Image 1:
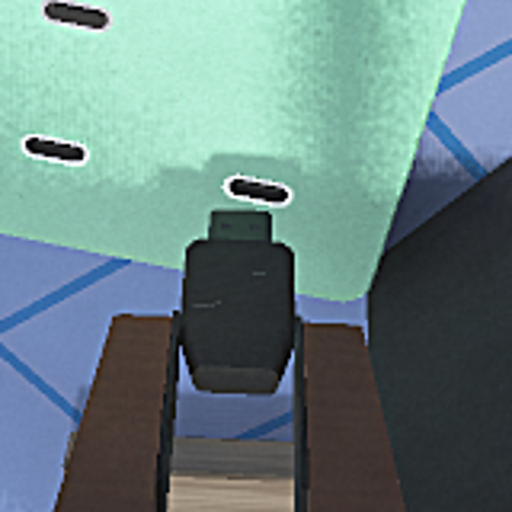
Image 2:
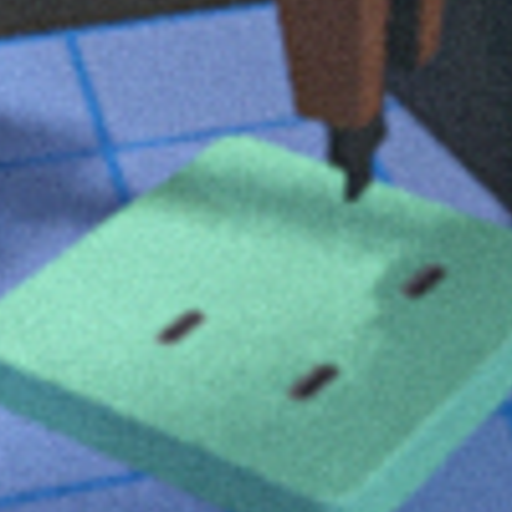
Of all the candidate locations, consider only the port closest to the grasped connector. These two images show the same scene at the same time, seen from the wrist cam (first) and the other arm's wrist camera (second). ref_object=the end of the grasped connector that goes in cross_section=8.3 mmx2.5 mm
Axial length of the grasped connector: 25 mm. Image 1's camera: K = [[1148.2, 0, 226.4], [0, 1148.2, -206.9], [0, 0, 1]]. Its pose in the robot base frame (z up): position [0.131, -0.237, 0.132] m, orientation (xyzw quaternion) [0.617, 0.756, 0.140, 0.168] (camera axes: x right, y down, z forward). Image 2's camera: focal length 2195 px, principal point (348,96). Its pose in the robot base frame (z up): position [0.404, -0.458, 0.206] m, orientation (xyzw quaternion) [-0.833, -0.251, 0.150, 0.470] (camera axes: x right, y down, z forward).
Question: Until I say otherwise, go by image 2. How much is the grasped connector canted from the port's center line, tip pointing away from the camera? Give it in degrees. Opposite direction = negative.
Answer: -3.3
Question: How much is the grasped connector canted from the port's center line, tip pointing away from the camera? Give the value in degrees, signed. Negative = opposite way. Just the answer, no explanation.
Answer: -3.3
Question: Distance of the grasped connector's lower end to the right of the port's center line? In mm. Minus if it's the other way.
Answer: -10
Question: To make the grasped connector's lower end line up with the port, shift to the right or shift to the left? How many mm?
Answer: 10 mm right
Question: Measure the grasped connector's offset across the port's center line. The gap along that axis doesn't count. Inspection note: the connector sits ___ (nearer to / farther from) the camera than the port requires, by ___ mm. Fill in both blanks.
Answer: Farther from, 3 mm
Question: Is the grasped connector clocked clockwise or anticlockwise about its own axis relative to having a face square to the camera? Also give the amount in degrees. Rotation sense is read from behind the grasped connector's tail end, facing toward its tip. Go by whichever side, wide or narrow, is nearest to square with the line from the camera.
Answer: Hard to tell from this view: probably between 40.0° clockwise and 1.0° clockwise. A closer look or another angle would help.
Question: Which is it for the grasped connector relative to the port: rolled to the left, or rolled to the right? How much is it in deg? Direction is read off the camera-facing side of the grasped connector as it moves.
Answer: 9.4° right
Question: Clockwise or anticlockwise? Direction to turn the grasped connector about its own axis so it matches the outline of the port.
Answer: clockwise
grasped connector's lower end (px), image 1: (241,215)
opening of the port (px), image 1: (258,190)
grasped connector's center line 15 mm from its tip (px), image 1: (238,306)
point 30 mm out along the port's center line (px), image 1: (244,368)
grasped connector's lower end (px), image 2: (358,191)
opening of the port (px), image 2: (423,281)
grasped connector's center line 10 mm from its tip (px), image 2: (356,135)
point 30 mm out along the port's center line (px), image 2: (424,120)
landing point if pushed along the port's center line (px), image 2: (359,272)
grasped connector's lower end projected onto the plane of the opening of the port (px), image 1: (248,135)
